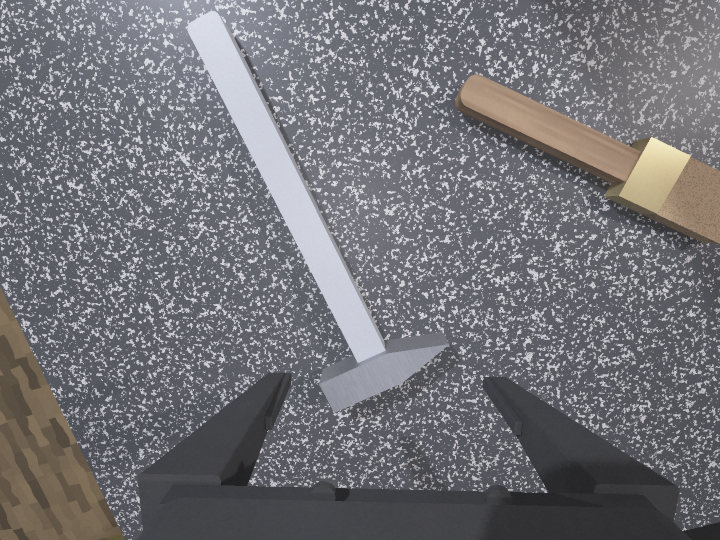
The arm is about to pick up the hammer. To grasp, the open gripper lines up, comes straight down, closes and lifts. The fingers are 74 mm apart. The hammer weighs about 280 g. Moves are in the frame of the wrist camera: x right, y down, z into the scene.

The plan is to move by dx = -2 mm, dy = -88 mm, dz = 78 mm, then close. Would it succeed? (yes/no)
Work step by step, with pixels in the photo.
Open fingertips: (313, 194) and (434, 196)
Their height above the table: 6 mm
Way in: a finger hits the hammer at (307, 192).
Answer: no
